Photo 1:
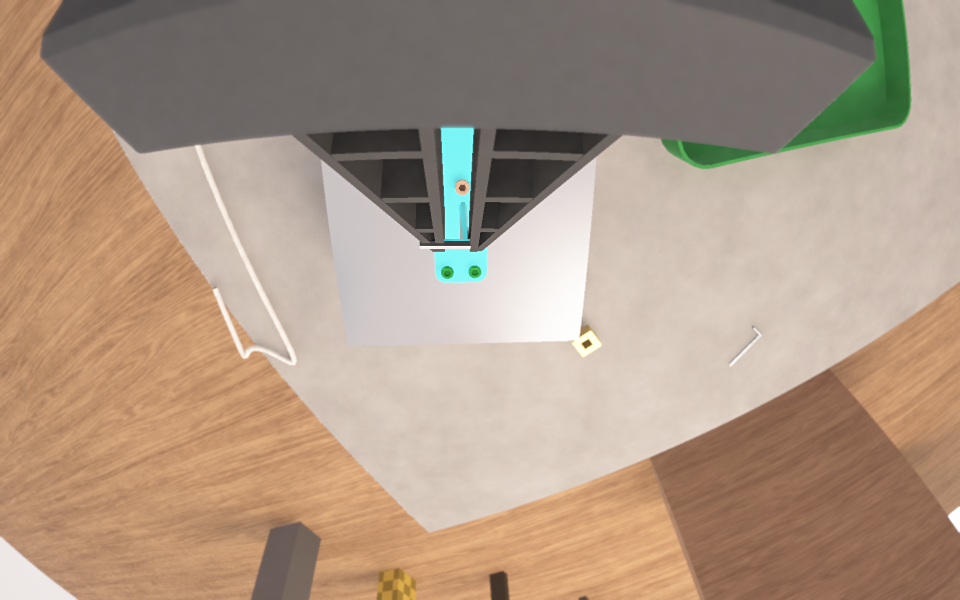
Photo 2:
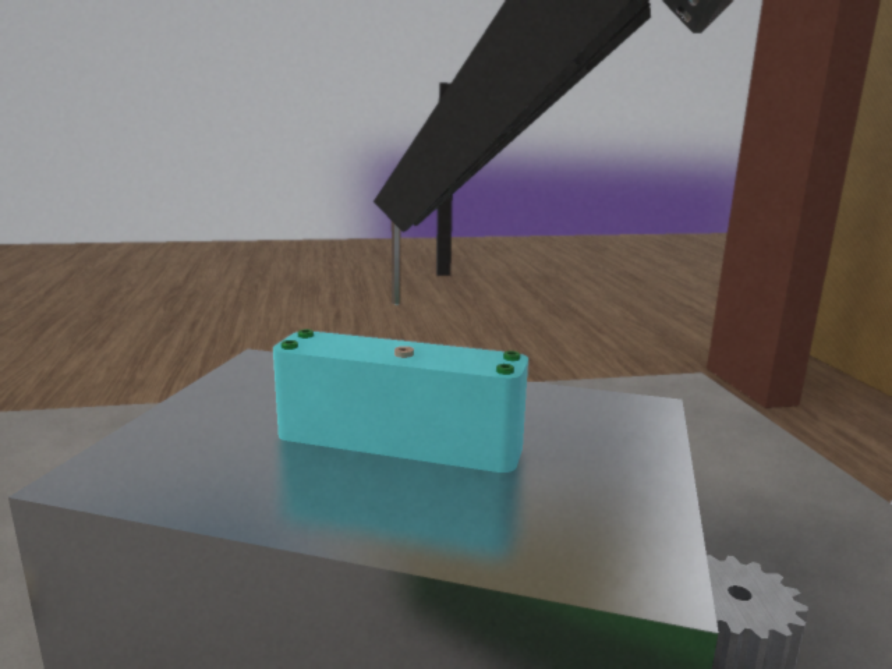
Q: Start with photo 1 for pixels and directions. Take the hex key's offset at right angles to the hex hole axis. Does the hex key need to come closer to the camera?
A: Yes.
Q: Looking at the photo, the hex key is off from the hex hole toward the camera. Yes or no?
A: No
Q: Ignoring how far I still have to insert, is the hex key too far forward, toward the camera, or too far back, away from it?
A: It's too far back.
